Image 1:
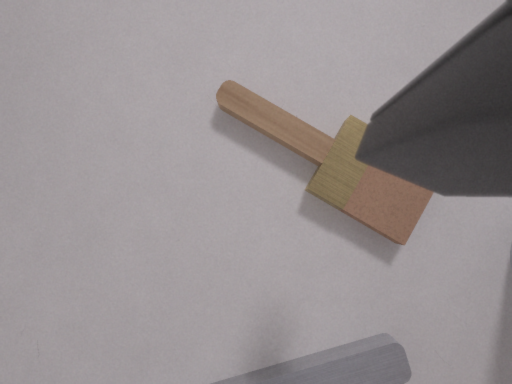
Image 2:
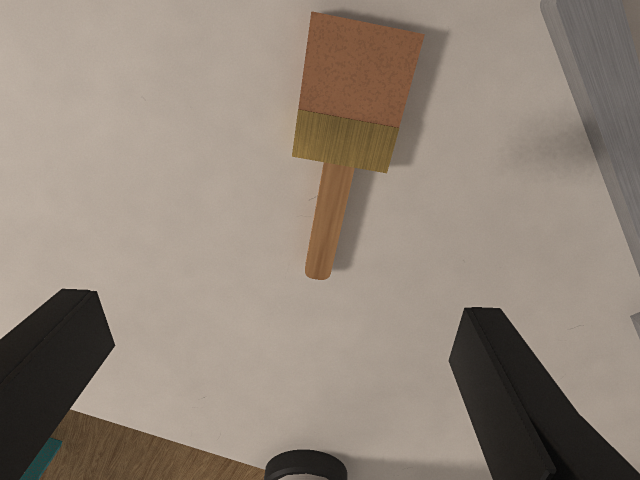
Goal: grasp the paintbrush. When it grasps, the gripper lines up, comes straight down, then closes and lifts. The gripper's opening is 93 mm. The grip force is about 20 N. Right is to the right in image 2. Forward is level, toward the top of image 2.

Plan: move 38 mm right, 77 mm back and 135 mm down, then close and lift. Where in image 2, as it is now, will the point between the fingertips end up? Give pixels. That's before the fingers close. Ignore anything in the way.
[364, 275]

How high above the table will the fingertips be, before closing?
6 mm

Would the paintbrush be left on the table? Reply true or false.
false

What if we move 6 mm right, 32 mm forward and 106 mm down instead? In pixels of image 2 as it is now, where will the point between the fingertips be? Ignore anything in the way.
[315, 123]

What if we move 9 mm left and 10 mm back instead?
[250, 352]

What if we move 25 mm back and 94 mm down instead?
[305, 238]

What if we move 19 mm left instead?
[210, 325]

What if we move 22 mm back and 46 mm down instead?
[297, 287]

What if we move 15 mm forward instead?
[277, 281]

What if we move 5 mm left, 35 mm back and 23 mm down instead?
[280, 353]
